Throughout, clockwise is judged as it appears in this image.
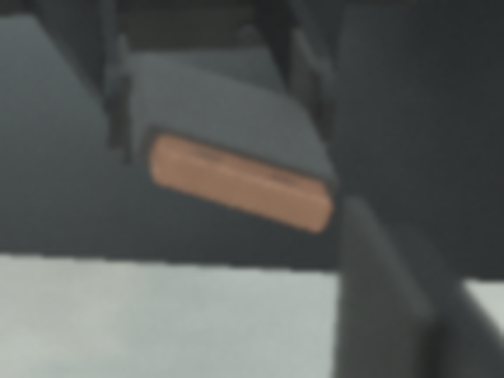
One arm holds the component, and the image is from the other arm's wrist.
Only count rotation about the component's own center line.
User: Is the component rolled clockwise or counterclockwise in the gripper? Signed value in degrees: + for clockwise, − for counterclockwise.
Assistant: 20
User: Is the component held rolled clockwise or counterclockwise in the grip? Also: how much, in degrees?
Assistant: Clockwise, 20°
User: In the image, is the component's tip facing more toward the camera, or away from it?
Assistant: Toward
